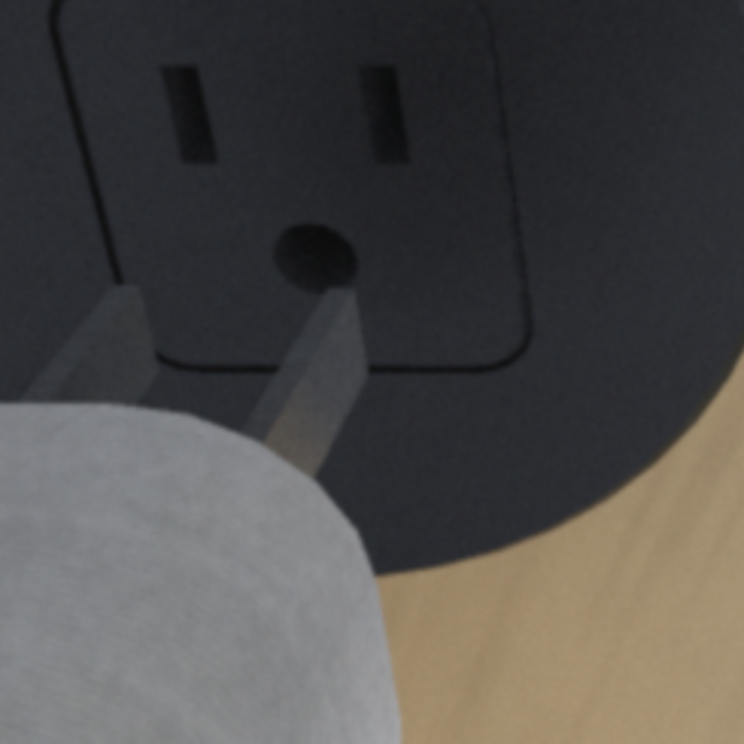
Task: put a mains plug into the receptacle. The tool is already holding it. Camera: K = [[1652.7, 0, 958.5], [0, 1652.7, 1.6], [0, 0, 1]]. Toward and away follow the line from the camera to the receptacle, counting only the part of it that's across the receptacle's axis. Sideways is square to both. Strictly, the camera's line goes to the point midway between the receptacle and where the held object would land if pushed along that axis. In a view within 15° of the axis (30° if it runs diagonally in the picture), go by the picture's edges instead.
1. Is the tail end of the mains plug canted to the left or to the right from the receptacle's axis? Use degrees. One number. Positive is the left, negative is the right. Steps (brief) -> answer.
Tip at (258, 395)
20 mm back along its center line: (105, 646)
If it were straight, that would be at (101, 646)
The difference has a component of 3.1 px to the right
At about 20.43 px/mm, that's 3.1 / 20.43 = 0.2 mm
Its tail end leans asin(0.2 / 20) = 1° that way, so its tip points to the left
So: -1

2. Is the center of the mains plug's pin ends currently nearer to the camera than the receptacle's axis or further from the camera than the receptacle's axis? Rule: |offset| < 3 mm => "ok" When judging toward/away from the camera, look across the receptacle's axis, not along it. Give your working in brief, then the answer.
Tip at (258, 395), receptacle at (300, 184)
Gap along the axis ≈ 11.9 mm
Pushed straight in, it lands at (328, 285)
Its miss has a component of 74.4 px further from the camera
Scale that way ≈ 12.24 px/mm
Offset = 74.4 / 12.24 = 6.1 mm
So: Further
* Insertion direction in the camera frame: [0.01, -0.42, 0.91]
